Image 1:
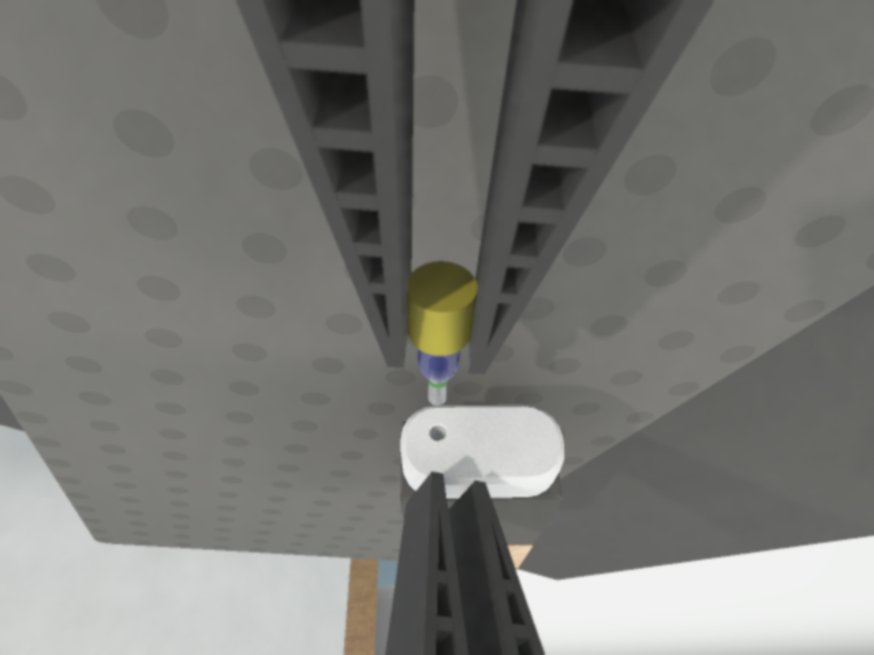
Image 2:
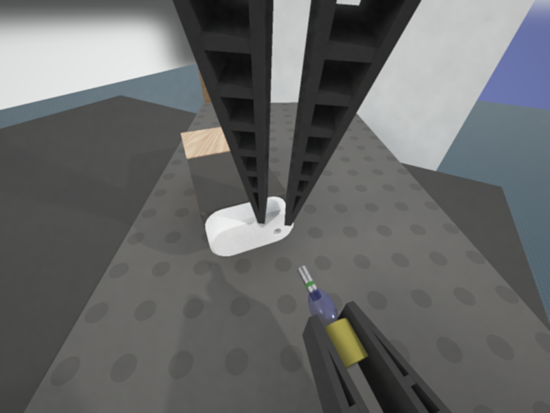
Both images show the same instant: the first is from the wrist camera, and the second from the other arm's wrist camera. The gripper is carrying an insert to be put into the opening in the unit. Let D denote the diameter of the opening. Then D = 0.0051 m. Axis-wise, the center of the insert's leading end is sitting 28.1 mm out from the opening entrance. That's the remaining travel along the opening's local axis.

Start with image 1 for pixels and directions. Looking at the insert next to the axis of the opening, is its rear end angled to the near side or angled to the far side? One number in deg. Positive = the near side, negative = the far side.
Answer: -4
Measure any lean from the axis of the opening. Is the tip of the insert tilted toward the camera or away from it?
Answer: toward
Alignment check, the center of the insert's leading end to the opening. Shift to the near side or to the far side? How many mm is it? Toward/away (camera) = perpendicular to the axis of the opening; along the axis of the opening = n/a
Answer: Far side, 3.2 mm
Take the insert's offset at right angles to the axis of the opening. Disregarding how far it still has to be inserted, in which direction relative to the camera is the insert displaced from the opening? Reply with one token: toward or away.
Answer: toward
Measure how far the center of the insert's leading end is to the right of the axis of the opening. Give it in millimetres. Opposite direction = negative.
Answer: -0.4
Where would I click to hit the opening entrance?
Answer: (437, 432)
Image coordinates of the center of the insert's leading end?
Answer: (437, 397)
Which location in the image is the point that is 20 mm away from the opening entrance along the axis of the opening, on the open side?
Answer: (438, 401)
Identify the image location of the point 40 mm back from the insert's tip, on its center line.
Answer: (441, 287)
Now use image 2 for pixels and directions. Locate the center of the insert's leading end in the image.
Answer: (301, 268)
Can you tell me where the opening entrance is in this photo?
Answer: (277, 231)
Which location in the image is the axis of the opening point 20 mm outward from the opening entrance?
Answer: (292, 259)
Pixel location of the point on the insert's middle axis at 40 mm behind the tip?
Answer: (350, 363)
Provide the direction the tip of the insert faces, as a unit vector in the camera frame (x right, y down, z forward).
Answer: [-0.37, -0.67, 0.64]
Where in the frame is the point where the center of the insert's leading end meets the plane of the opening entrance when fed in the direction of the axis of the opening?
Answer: (278, 227)
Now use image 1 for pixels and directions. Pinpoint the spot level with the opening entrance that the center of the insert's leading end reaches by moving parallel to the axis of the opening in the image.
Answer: (436, 442)
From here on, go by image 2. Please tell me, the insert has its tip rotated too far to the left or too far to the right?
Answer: Too far to the right.
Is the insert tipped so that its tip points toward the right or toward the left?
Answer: Its tip points toward the right.
